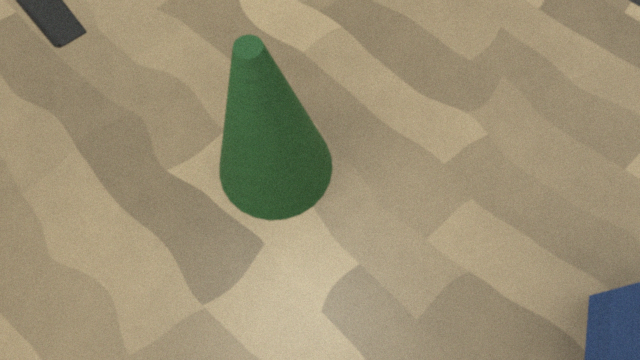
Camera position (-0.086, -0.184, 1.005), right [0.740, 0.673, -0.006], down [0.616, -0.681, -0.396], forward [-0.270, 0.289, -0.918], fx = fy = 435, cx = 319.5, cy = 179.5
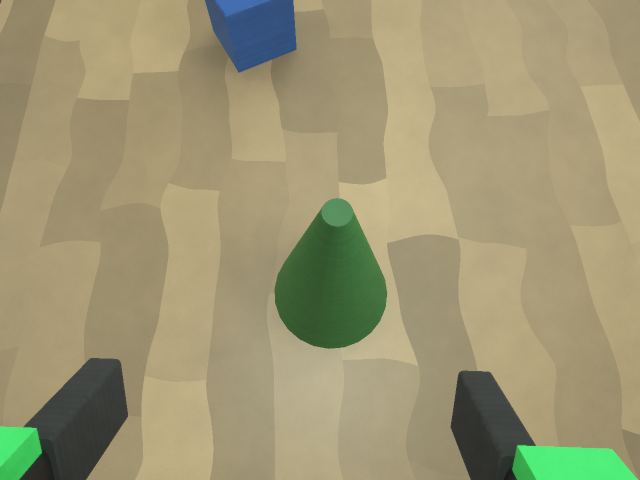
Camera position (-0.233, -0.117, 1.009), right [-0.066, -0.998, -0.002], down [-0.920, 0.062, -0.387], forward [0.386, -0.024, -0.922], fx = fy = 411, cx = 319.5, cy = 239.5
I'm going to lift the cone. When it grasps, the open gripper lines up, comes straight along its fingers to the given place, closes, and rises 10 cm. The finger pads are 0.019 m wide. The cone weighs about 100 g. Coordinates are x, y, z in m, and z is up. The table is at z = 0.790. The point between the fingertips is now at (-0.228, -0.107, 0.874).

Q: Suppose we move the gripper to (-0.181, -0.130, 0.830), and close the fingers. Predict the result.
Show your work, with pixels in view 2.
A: Open fingertips: (231, 281) and (454, 288)
Their height above the table: 0.040 m
Way in: clear.
The fingers overlap it by 0.020 m from their tips.
Width at the pads: 0.037 m
Once gripped, the pads press on it about 20° from head-on.
Weight: about 100 g
Center of mass: (332, 274)
The pads can hold that.
Answer: It's held firmly, and lifts cleanly.

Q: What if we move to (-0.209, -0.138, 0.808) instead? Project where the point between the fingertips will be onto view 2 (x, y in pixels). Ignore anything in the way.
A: (362, 353)

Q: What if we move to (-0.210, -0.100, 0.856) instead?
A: (270, 346)

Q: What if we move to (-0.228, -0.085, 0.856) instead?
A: (229, 401)

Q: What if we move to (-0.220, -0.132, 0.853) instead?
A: (361, 368)

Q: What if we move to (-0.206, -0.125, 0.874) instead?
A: (340, 318)

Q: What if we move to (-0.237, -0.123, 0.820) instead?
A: (336, 420)

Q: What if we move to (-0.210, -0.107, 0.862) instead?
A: (289, 342)

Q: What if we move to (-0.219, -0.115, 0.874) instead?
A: (313, 363)
